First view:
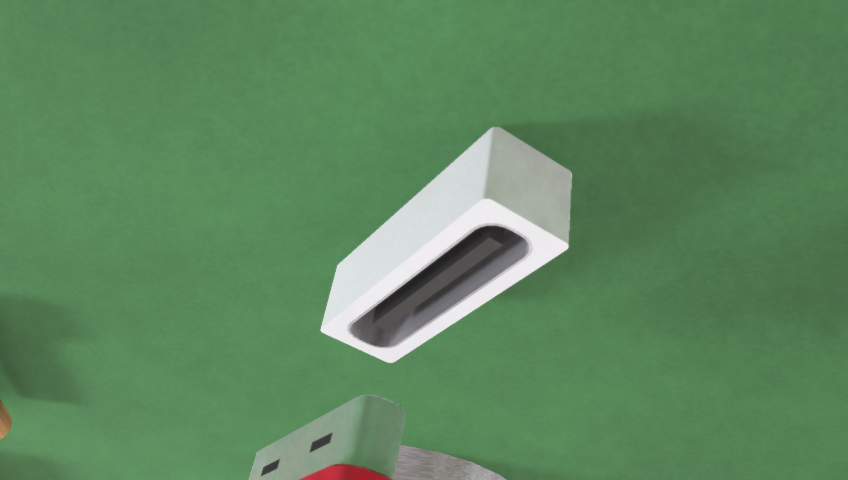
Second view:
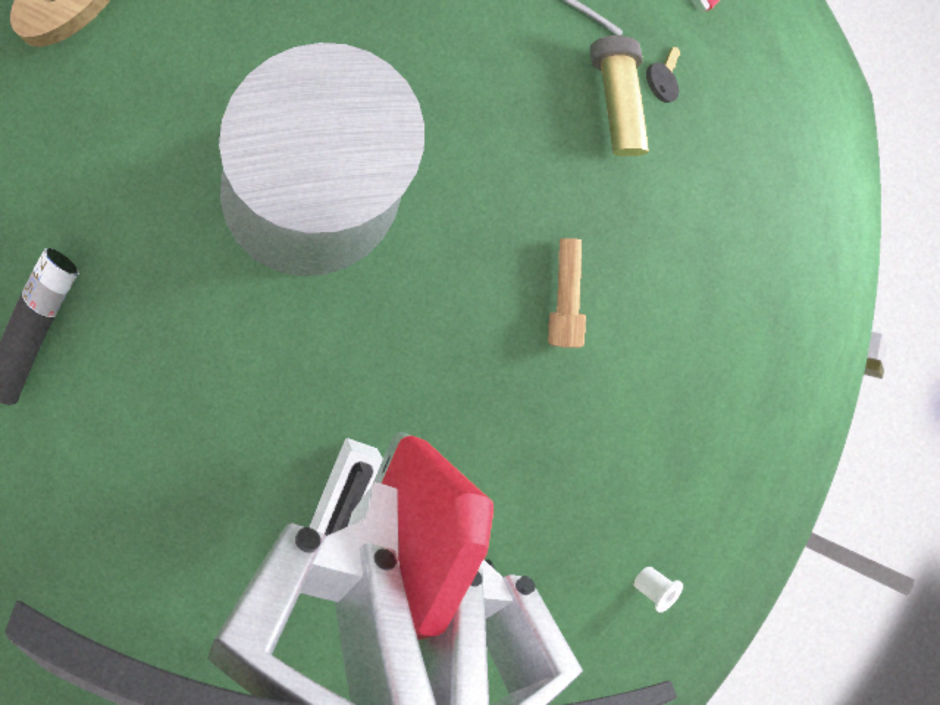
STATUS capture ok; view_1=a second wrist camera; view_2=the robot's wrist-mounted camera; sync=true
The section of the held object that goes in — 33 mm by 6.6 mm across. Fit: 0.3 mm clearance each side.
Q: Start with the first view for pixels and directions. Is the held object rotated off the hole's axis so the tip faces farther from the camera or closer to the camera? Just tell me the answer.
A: closer

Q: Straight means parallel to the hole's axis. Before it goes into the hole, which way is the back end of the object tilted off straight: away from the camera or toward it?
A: The back end is tilted 3° away from the camera.

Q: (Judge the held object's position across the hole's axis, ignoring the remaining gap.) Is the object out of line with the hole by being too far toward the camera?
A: No

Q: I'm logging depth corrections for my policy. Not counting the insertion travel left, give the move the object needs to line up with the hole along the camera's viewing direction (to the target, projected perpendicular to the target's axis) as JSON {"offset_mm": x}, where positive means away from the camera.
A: {"offset_mm": -14.8}

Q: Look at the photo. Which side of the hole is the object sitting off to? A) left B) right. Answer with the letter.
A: A

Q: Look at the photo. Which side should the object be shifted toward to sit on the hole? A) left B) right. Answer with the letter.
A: B
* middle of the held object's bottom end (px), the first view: (325, 434)
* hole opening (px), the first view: (431, 293)
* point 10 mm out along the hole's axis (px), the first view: (419, 362)
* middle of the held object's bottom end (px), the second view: (383, 484)
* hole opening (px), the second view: (346, 507)
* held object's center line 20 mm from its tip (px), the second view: (403, 518)
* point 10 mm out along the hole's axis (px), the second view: (351, 523)
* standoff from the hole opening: 14.7 mm
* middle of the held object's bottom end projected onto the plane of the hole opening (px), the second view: (372, 463)
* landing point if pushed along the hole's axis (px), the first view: (348, 336)

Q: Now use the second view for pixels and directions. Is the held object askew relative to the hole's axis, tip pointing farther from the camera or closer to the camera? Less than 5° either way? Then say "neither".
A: neither

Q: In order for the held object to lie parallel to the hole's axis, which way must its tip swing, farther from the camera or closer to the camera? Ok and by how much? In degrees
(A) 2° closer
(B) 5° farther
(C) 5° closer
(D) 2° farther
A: A
